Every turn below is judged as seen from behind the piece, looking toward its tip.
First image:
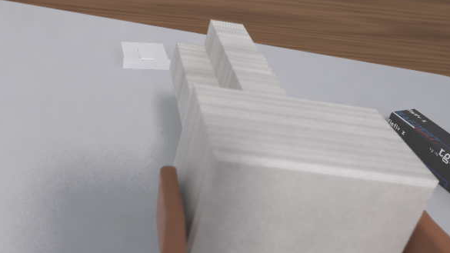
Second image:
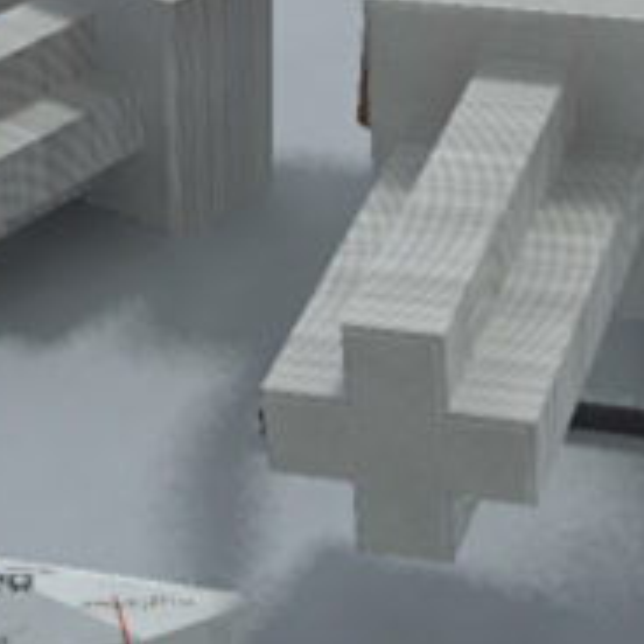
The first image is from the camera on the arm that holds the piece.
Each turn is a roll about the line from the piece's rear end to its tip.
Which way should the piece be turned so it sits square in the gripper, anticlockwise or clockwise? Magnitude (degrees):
Anticlockwise, 7°

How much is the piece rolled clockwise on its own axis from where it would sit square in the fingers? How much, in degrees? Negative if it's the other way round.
7

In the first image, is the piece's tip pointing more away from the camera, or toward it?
Away

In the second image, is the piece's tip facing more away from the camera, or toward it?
Toward
